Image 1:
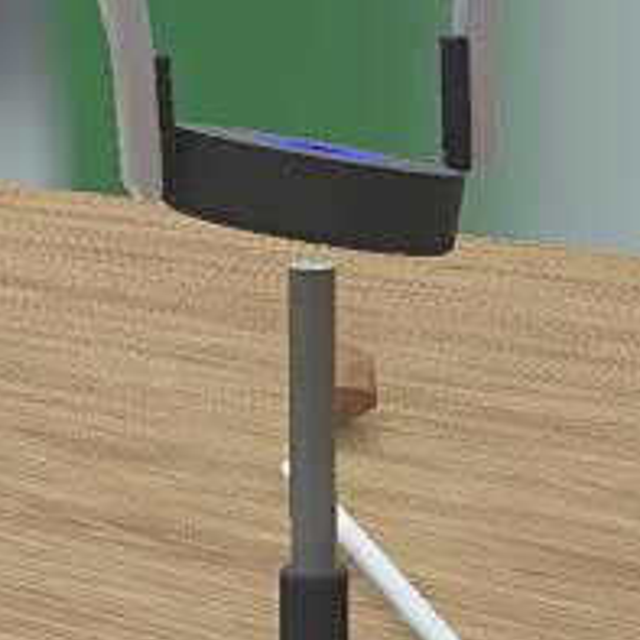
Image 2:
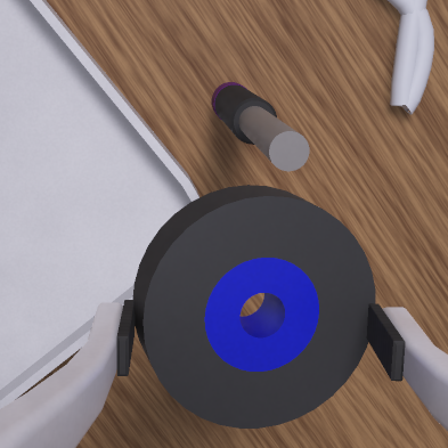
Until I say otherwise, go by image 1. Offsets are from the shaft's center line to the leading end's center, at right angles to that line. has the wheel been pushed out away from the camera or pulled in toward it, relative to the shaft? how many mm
pulled in toward the camera, 24.9 mm
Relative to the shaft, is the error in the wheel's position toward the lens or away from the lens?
Toward the lens
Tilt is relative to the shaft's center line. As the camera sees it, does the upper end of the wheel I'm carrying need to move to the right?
No
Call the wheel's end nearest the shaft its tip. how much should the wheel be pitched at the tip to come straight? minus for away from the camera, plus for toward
-3.6°
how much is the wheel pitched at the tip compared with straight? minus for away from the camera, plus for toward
+3.6°
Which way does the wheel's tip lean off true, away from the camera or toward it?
Toward
